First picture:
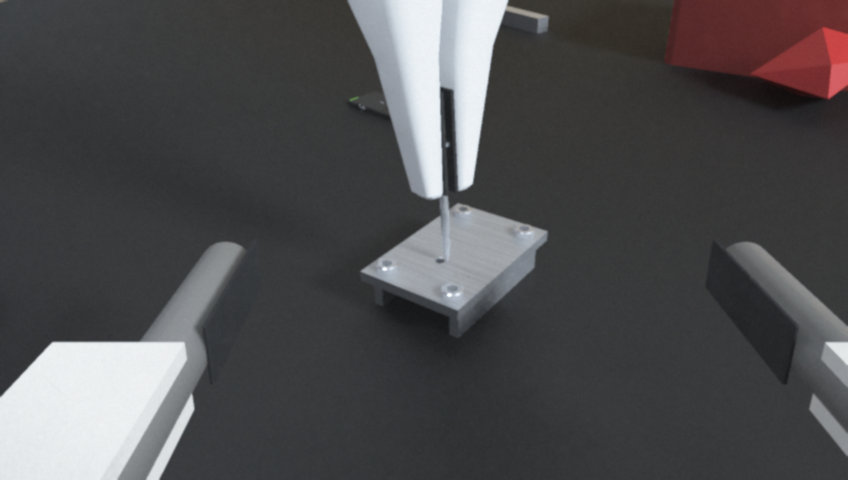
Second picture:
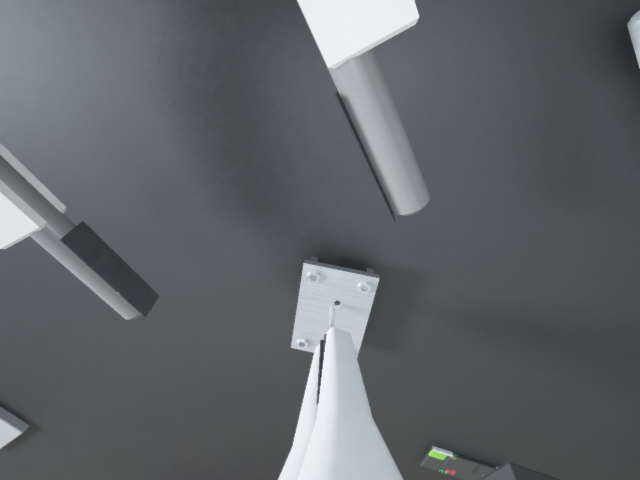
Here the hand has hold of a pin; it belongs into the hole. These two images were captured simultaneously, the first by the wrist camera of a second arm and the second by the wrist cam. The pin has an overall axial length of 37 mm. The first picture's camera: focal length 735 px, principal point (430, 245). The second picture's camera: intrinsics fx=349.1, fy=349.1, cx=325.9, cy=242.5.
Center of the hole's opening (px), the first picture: (439, 260)
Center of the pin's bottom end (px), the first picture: (447, 261)
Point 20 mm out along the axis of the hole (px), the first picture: (439, 200)
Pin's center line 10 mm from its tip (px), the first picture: (445, 230)
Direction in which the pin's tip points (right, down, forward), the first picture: [0.06, 0.91, 0.41]
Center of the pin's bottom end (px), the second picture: (332, 304)
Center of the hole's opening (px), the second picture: (337, 303)
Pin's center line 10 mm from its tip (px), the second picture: (332, 319)
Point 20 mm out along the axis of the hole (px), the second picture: (332, 332)
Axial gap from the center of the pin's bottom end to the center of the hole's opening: 0 mm
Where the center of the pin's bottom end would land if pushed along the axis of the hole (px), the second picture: (332, 303)
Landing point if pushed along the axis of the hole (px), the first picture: (447, 261)
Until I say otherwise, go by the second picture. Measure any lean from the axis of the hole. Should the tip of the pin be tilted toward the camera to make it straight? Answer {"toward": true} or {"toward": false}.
{"toward": false}
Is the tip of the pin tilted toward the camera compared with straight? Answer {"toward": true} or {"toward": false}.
{"toward": true}
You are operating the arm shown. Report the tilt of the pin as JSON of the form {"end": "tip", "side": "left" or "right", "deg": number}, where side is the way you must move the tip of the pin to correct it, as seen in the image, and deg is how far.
{"end": "tip", "side": "right", "deg": 6}
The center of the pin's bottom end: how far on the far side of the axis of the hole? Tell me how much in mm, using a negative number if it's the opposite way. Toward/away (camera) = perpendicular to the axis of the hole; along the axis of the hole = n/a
1
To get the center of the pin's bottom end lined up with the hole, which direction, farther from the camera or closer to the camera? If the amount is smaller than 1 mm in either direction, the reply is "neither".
neither
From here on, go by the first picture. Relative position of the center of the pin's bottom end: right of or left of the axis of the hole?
Right
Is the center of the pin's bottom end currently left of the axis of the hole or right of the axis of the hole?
Right
